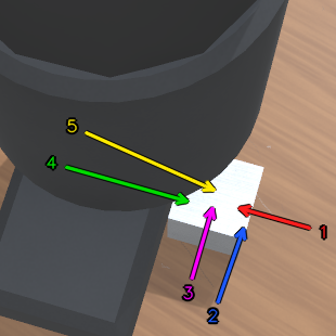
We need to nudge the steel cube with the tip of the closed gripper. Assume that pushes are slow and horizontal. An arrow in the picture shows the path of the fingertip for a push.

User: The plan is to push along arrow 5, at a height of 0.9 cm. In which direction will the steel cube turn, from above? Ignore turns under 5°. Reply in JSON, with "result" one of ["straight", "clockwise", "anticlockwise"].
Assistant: {"result": "clockwise"}
